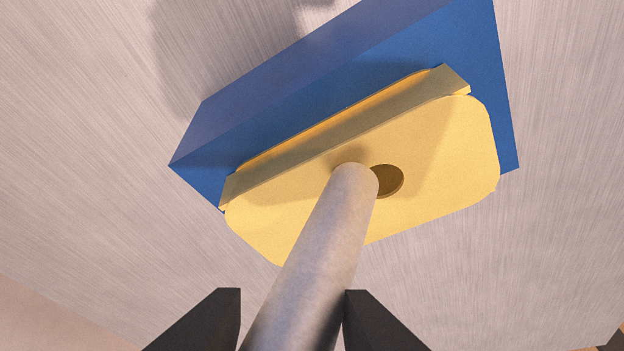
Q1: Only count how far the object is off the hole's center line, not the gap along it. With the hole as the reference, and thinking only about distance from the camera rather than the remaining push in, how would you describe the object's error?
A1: Closer to the camera than the target
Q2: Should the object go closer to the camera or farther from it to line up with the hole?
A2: Farther
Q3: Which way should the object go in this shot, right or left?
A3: It should go right.
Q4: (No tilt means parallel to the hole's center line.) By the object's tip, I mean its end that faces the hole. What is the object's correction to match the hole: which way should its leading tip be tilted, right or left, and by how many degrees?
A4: Left, 19 degrees
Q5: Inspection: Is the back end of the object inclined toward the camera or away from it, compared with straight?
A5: The back end is inclined 13° toward the camera.
